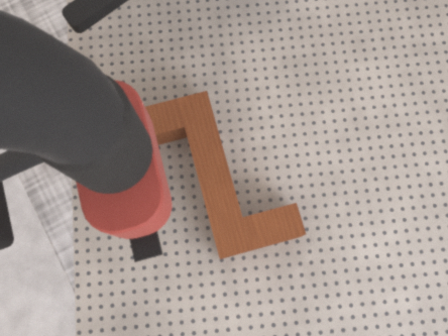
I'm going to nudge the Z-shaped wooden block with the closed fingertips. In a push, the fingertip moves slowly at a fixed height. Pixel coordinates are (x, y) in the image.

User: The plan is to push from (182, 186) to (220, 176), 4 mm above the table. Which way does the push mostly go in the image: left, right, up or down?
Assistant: right

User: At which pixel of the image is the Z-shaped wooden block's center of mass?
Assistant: (213, 175)

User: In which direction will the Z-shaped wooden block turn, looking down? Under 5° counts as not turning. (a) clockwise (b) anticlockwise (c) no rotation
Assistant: c
